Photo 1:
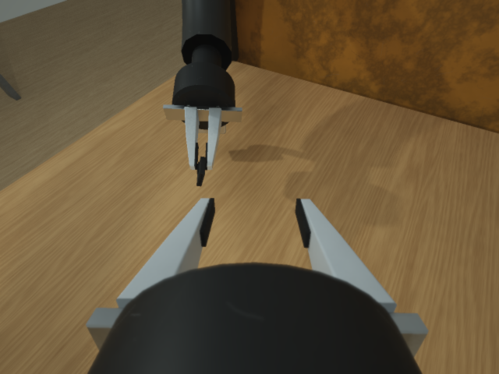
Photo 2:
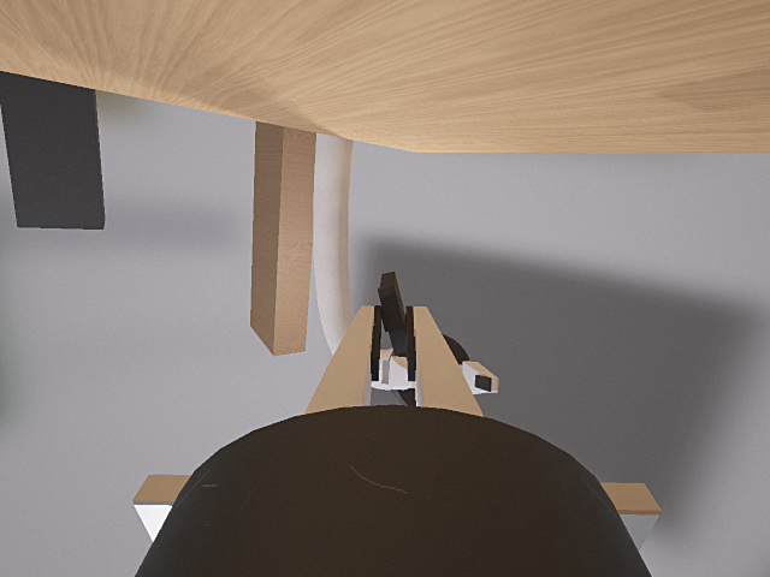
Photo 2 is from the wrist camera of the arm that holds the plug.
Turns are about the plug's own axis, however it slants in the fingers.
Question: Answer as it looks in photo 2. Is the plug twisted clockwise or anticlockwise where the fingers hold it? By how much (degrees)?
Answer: 13° anticlockwise
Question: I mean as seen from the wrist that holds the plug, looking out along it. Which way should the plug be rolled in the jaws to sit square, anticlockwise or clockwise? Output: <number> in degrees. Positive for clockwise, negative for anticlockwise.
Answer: 13
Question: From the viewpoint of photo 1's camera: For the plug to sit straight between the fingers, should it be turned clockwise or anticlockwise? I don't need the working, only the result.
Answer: anticlockwise
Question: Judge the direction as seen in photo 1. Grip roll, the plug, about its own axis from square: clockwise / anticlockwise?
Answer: clockwise
